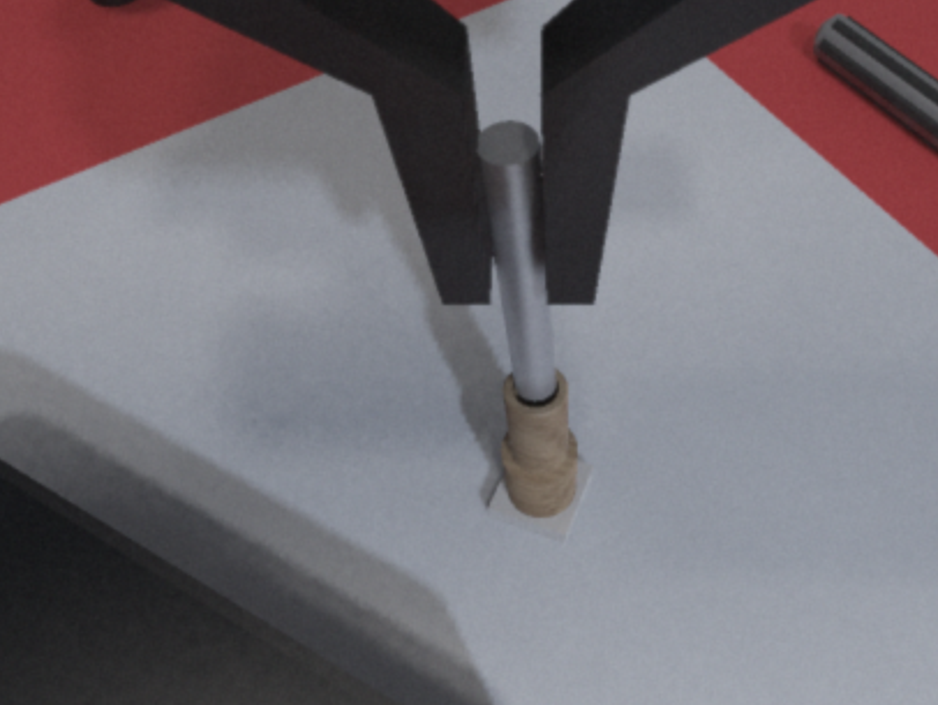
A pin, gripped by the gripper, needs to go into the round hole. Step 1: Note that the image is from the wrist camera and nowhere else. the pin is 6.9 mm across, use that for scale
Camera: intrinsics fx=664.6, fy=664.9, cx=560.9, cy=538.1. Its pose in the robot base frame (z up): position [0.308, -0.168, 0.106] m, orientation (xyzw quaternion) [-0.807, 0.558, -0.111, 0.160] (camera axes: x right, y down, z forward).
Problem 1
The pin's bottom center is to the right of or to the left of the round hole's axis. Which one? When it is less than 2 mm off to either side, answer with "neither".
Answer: neither
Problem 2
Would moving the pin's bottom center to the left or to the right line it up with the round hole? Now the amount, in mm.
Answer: left, 0.1 mm
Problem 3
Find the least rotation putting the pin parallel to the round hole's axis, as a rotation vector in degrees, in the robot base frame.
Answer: [2, 1, 0]
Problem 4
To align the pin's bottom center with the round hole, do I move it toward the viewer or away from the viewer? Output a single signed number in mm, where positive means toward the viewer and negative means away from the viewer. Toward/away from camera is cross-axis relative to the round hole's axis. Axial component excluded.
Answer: 0.8
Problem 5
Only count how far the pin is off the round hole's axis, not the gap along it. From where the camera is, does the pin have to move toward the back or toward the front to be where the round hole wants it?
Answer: front
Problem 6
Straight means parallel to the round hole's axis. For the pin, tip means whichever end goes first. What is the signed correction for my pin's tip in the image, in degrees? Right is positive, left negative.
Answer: -2.0°
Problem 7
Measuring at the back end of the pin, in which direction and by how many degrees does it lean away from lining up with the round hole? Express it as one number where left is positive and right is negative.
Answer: +2.0°
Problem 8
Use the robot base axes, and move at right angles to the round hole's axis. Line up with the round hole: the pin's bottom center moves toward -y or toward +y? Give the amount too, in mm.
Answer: -y, 0.3 mm
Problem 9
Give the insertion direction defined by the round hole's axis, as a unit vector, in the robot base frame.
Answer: [0.00, 0.00, -1.00]
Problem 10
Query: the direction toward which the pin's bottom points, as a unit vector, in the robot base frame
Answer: [0.01, -0.03, -1.00]
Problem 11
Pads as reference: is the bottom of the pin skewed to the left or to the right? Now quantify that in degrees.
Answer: right, 2.0°
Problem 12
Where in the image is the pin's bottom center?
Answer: (535, 382)
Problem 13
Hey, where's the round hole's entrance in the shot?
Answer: (535, 388)
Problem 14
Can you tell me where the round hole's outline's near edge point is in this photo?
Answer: (536, 408)
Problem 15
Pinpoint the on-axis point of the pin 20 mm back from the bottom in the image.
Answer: (525, 296)
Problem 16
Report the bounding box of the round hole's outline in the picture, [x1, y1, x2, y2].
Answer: [512, 368, 559, 408]
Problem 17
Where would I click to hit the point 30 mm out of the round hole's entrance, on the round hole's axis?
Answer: (527, 245)
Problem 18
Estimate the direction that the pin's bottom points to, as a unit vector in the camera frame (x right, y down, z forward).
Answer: [0.03, 0.38, 0.92]
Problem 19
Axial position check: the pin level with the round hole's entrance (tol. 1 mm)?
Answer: yes
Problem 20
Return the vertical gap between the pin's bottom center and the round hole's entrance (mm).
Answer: 0.3 mm
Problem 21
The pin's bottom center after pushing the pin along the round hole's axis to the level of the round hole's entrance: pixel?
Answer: (535, 383)
